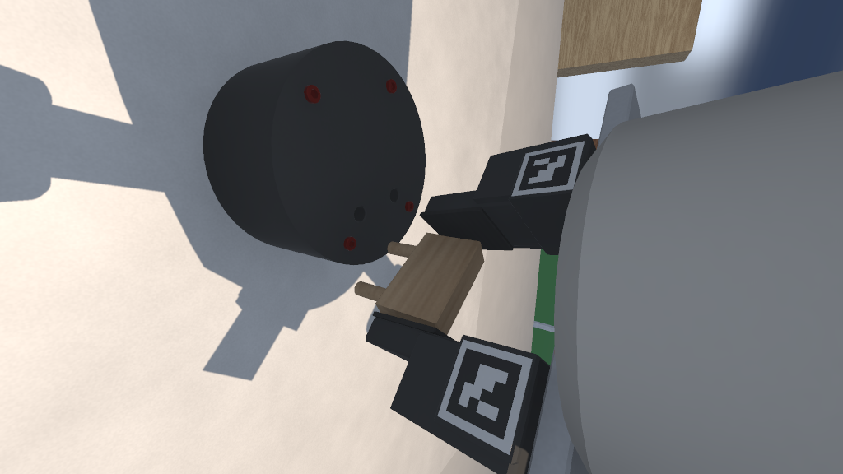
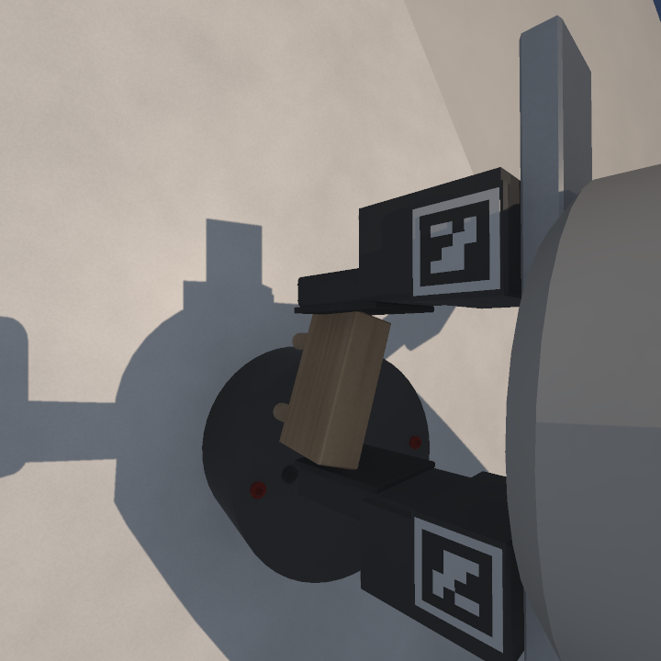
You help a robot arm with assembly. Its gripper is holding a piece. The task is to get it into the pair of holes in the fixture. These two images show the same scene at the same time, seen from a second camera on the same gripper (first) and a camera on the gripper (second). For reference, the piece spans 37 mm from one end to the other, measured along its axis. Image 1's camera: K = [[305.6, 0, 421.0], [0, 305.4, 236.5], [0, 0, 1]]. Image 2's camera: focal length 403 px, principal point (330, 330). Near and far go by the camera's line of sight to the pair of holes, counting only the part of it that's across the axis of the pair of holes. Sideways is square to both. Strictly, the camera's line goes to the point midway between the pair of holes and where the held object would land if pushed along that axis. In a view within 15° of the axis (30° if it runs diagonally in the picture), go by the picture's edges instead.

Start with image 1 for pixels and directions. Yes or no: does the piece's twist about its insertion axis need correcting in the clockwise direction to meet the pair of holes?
Yes

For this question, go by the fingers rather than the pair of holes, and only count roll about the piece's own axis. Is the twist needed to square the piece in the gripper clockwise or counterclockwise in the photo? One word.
counterclockwise

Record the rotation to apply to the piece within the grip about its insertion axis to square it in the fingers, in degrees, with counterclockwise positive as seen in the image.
+17°

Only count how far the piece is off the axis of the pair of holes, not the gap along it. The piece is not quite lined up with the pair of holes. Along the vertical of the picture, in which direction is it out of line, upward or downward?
Downward

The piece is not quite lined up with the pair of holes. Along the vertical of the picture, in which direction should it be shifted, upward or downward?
Upward

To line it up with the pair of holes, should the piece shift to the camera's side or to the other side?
the other side
